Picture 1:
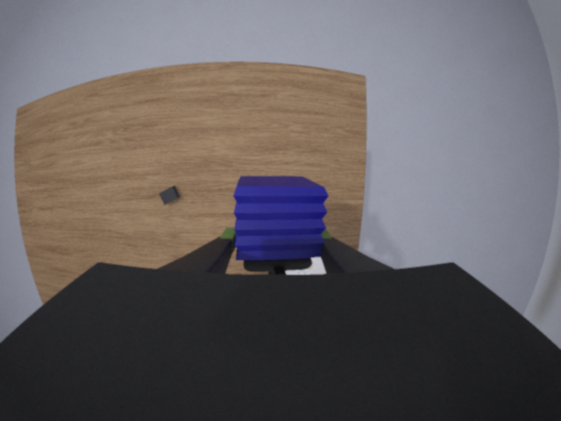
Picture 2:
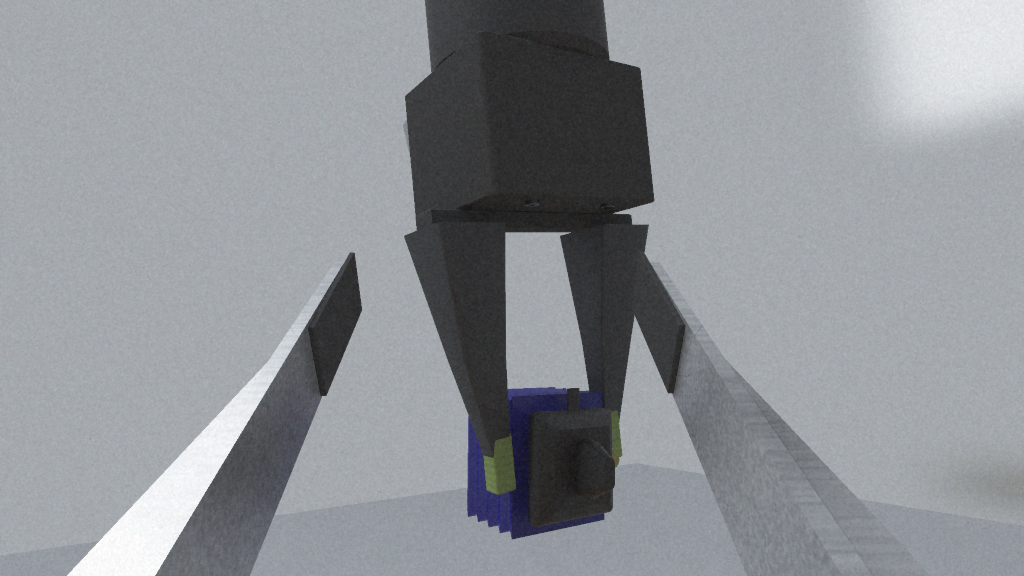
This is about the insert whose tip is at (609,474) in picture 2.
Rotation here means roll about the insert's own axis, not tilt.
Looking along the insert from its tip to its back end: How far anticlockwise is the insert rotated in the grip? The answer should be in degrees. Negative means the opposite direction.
-7
